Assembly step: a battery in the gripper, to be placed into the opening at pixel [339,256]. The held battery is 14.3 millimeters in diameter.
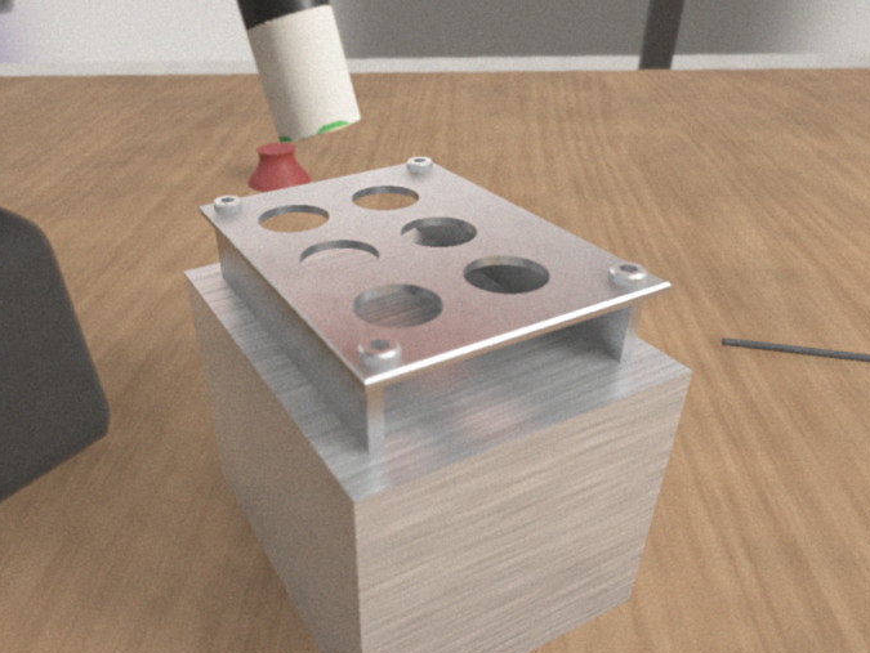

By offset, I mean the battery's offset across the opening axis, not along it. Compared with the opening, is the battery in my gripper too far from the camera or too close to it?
It's too close to the camera.
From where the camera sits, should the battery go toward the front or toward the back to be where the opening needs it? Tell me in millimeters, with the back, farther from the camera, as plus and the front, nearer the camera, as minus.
+9.7 mm
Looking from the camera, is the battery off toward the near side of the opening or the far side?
Near side
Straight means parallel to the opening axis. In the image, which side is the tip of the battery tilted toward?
Right
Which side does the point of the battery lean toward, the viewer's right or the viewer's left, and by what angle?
The viewer's right, 13.1°
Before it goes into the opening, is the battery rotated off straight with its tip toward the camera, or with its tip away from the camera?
It's rotated with its tip toward the camera.
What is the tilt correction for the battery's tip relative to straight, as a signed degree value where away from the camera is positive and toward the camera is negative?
+11.8°
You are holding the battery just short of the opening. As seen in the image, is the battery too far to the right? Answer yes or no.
No
